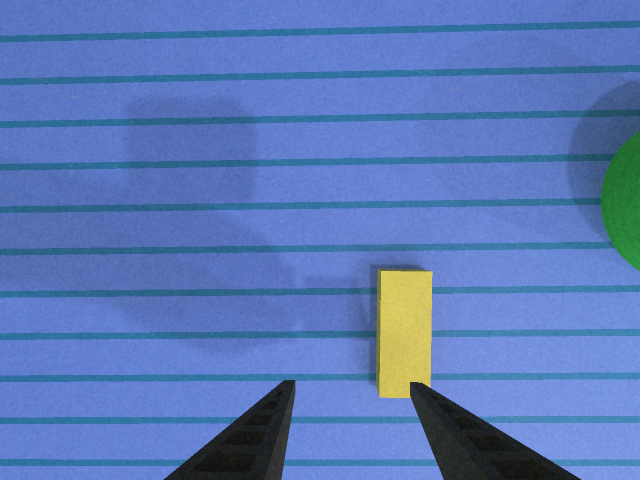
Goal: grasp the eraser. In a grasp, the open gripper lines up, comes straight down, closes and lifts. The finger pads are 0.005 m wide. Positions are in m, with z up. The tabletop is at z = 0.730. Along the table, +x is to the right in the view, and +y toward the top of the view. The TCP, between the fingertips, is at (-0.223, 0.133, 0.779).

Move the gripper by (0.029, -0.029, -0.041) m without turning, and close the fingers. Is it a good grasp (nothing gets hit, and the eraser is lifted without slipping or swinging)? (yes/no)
no

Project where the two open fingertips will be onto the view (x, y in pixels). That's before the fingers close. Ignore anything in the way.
(362, 411) and (451, 413)

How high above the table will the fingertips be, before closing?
0.008 m
